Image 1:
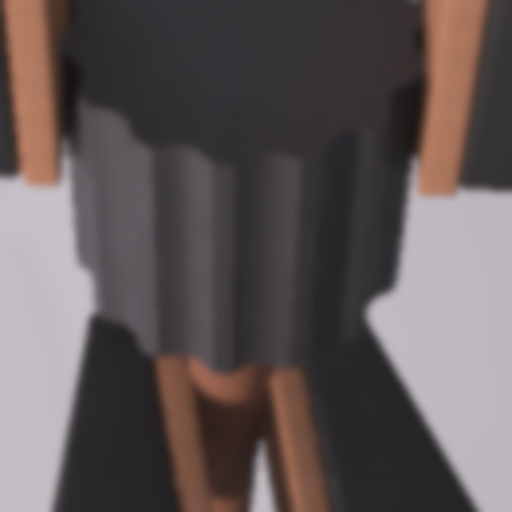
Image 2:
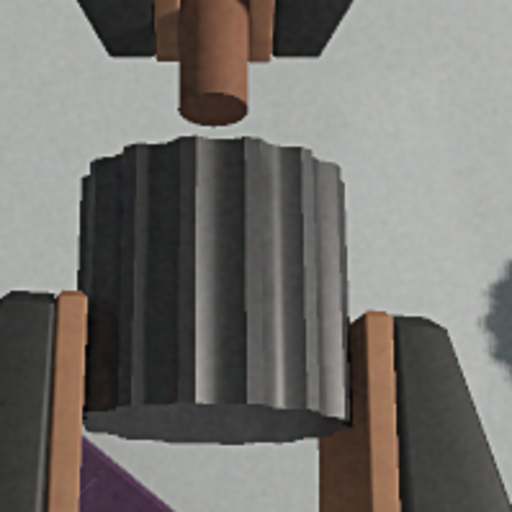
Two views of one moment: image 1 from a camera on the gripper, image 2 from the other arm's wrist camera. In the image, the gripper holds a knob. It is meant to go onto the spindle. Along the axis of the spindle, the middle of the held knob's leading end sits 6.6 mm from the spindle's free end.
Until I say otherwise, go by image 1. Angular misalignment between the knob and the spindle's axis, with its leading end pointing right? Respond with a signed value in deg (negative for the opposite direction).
+2
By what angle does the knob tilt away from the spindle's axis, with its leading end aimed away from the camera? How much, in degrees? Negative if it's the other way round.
-7
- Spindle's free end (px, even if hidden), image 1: (233, 295)
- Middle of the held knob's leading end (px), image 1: (238, 242)
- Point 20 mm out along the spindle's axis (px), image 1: (247, 118)
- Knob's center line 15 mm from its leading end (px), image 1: (242, 78)
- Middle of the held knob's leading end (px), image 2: (212, 182)
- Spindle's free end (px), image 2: (213, 110)
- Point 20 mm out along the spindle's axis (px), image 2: (211, 343)
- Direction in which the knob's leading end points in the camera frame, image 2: [0.02, -0.94, 0.34]
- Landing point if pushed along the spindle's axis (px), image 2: (212, 109)
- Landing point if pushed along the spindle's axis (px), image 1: (234, 295)
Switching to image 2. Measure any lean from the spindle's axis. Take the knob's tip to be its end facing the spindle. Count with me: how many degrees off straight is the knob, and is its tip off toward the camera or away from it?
7 degrees, toward the camera.
